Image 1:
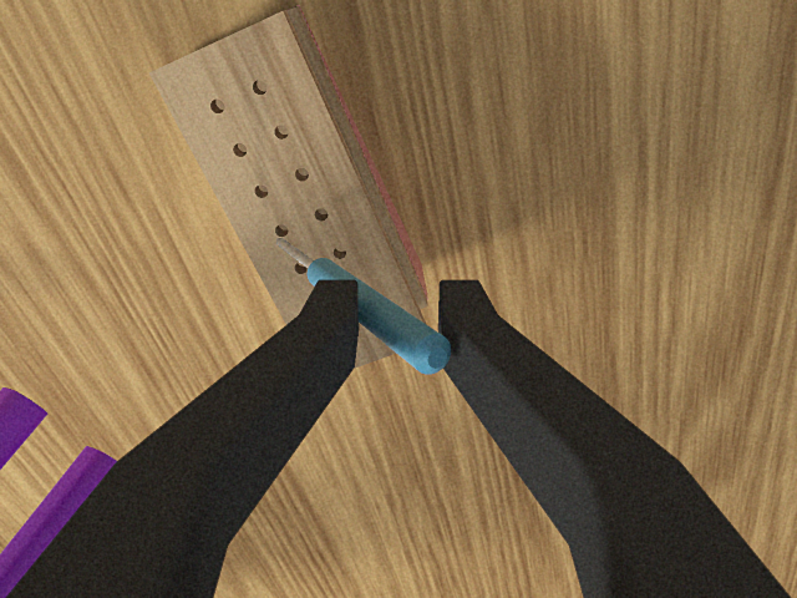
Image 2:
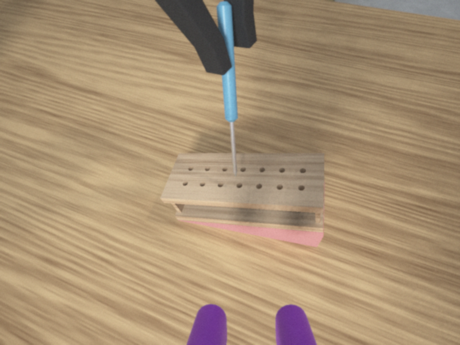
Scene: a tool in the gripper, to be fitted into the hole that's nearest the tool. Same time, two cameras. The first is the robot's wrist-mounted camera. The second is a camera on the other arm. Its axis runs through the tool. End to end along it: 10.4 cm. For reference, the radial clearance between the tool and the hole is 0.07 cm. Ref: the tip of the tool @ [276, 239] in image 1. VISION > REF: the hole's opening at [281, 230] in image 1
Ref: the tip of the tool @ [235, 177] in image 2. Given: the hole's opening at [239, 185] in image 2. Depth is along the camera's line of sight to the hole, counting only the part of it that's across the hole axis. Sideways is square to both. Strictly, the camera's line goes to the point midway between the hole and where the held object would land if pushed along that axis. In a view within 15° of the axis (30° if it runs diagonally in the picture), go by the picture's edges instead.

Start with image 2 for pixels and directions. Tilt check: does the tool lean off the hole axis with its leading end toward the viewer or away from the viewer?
Toward
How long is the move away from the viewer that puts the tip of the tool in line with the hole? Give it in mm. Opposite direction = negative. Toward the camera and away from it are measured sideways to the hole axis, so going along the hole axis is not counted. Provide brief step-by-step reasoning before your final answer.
Image 2: leading end at [235, 177], hole at [239, 185]
Image 1: leading end at [276, 239], hole at [281, 230]
Let g be the gap along the axis, d the offset away from image 2's camera, and s the offset to the right in image 2
s ≈ -0.3 mm
In image 2 it looks 6.3 mm out along the axis: 0.61 g + 0.79 d = 6.3
In image 1 it looks 3.0 mm out along the axis: 0.37 g - 0.91 d + 0.19 s = 3.0
Solving: g = 9.6 mm, d = 0.6 mm
Answer: -0.6
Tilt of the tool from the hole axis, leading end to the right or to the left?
Left
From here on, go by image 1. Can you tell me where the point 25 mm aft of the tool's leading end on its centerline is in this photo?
[302, 258]
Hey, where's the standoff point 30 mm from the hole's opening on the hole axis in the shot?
[265, 266]
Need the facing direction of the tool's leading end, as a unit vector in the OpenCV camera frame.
[-0.43, -0.28, 0.86]
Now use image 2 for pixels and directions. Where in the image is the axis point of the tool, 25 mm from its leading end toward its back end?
[233, 142]
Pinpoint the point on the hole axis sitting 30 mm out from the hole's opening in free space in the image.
[228, 158]
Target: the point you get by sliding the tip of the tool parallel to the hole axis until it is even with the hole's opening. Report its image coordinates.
[238, 185]
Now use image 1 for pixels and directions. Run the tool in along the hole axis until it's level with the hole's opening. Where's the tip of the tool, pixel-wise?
[281, 229]
